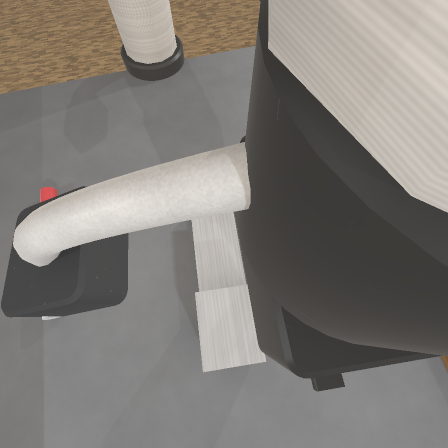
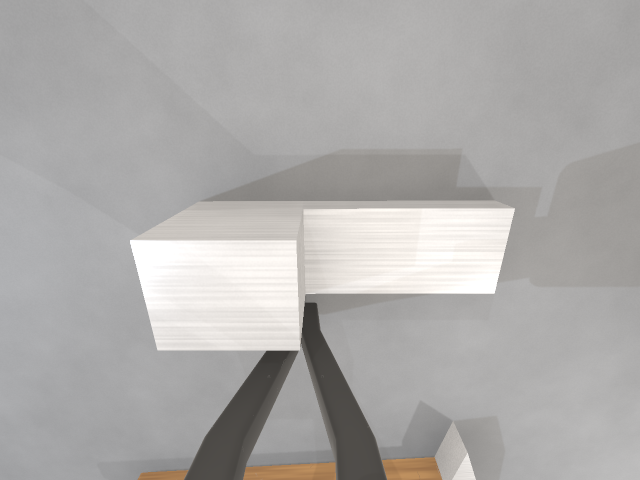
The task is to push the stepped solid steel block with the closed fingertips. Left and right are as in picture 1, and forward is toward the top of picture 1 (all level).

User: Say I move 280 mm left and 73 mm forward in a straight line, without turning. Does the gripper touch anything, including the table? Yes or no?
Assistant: Yes
